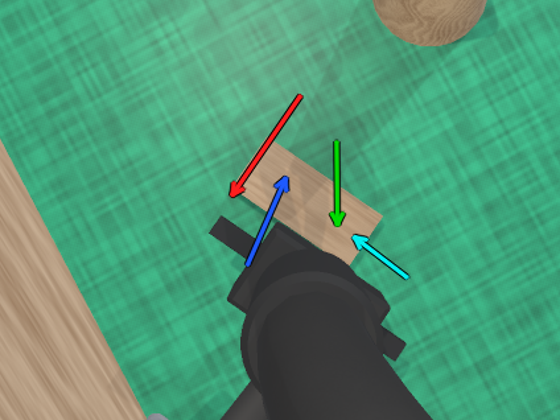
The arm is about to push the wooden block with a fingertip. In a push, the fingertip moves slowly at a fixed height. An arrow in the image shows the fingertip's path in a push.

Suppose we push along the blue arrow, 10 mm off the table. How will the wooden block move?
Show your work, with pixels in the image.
The push goes from [247, 264] to [285, 178].
In the image, it goes mostly up.
The center of mass is at [307, 200].
The push's line passes left of the center of mass.
Pushing up, left of the center of mass, turns it clockwise.
Answer: It slides, and turns clockwise by about 30° (seen from above).
